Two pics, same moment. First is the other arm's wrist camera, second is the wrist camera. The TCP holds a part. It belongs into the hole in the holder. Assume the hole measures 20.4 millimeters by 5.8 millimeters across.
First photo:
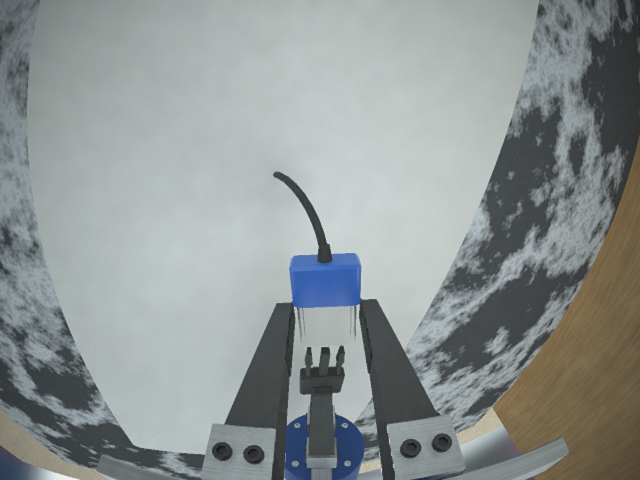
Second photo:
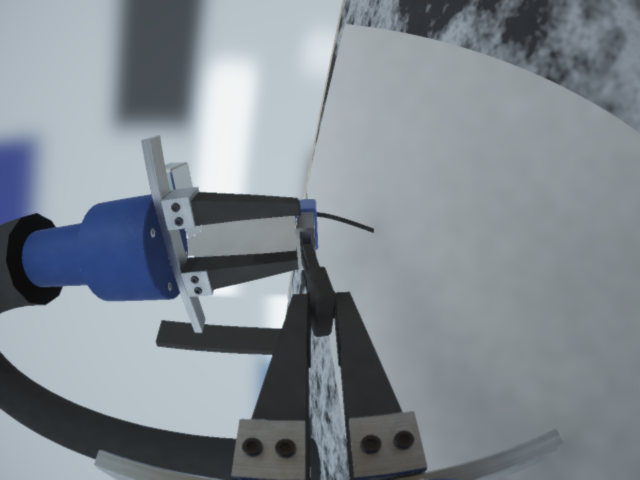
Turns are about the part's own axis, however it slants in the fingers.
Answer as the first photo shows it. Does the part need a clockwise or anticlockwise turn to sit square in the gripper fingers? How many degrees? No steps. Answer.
Clockwise, 6°
